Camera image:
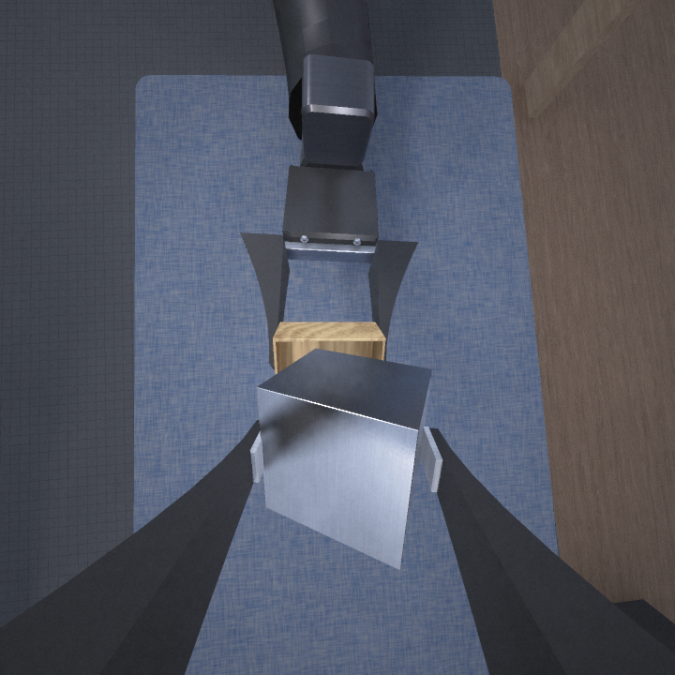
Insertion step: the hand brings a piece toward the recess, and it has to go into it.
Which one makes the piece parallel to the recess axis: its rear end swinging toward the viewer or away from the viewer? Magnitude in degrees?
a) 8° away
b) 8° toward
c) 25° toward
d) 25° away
a
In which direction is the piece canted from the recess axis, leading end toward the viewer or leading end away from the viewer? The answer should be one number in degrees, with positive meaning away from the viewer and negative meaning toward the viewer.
8
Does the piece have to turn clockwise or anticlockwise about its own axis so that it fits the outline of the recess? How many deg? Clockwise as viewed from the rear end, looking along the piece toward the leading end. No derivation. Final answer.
Clockwise, 1°
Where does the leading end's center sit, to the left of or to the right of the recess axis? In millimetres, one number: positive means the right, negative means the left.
15.1
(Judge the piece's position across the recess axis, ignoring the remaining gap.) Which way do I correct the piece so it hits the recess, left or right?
left
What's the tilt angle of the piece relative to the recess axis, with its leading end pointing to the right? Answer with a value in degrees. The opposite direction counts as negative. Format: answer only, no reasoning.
26
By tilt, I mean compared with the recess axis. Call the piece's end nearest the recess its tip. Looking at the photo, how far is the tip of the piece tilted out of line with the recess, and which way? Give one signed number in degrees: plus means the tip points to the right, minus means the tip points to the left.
26°
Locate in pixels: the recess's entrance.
(329, 387)
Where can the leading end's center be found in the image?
(366, 410)
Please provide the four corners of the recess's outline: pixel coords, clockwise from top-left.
(275, 341), (383, 341), (375, 427), (280, 430)
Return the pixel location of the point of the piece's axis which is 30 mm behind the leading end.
(338, 457)
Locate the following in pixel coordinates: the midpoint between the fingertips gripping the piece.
(345, 436)
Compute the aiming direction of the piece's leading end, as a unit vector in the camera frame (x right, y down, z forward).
[0.39, -0.26, 0.88]
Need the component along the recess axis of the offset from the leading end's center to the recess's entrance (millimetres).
19.1 mm
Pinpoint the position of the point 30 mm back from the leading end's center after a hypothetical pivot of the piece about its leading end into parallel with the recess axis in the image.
(380, 467)
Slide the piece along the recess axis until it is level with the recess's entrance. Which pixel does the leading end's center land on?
(359, 386)
